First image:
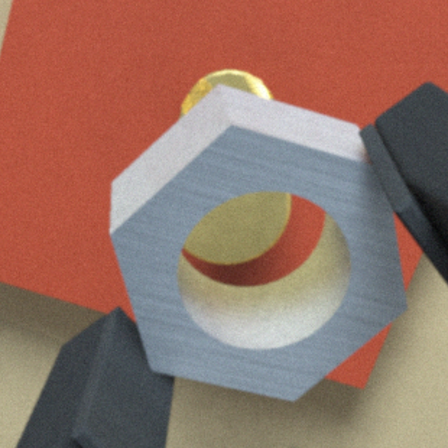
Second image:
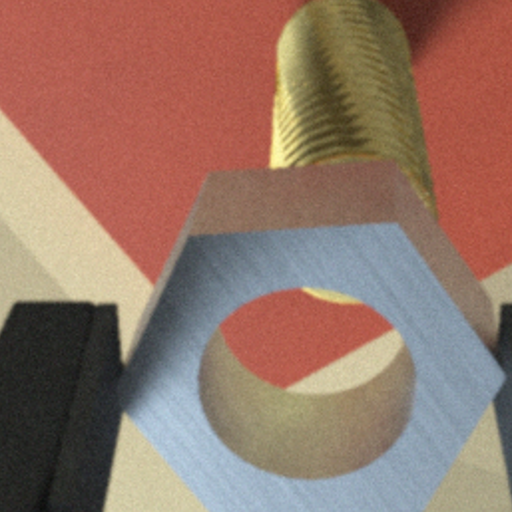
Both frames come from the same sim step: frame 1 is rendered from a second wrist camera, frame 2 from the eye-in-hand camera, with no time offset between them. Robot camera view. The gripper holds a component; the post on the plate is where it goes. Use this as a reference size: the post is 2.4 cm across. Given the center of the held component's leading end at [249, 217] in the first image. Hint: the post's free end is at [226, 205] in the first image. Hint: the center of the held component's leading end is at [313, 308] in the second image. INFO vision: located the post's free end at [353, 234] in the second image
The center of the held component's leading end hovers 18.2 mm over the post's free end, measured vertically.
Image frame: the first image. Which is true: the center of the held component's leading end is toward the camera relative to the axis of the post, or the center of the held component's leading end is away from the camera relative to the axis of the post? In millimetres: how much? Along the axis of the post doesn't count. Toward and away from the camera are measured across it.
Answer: toward, 4 mm

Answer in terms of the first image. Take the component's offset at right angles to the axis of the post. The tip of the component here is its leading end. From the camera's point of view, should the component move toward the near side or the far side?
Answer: Toward the far side.

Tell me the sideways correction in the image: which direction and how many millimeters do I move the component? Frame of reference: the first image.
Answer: Left, 4 mm

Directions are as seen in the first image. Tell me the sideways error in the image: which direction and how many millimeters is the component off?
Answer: Right, 4 mm

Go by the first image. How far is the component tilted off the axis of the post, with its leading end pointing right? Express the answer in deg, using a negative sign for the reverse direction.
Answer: -6

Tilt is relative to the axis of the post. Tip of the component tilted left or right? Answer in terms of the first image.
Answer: Left

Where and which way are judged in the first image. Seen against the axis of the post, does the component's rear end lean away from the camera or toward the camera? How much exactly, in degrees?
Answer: away, 4°

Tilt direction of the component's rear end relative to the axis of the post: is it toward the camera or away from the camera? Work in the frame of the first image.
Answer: away
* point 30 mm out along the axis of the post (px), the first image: [222, 267]
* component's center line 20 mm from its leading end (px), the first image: [264, 272]
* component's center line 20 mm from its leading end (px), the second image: [307, 385]
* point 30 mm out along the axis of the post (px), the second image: [360, 358]
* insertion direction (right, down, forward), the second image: [0.00, -0.53, 0.85]
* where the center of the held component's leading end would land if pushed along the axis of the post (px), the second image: [313, 238]
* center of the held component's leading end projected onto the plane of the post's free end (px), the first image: [248, 184]
